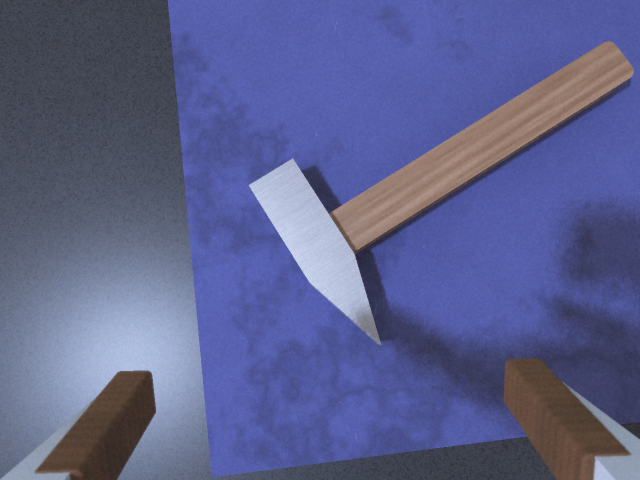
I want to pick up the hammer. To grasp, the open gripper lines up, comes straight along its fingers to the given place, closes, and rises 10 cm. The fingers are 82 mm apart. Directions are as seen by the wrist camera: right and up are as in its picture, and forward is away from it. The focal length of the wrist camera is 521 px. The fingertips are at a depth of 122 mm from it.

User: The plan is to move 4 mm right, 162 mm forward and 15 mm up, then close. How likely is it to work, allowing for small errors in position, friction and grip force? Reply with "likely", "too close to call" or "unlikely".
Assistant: likely
